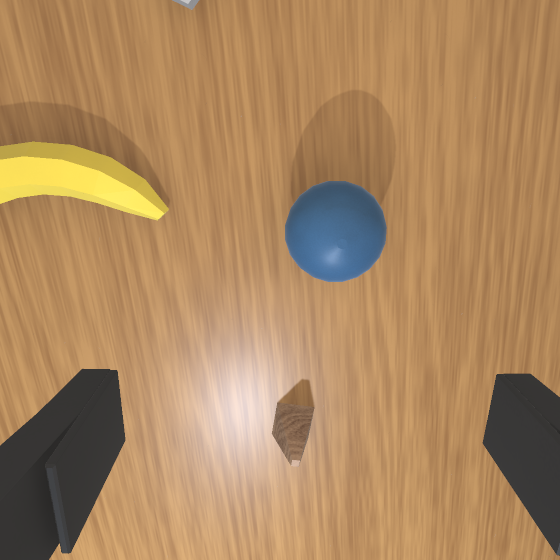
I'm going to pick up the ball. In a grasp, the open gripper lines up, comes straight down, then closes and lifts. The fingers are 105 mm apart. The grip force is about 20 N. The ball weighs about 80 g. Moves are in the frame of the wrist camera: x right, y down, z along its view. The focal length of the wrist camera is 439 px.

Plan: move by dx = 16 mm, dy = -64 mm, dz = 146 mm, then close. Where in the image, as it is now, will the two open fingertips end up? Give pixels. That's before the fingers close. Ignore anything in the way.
(232, 234) and (401, 237)

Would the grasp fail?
No

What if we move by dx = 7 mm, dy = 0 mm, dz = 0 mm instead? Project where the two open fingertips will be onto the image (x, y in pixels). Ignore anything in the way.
(145, 405) and (511, 409)

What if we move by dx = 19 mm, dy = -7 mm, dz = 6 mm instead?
(193, 376) and (543, 380)

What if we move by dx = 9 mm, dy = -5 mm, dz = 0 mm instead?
(153, 386) and (519, 390)
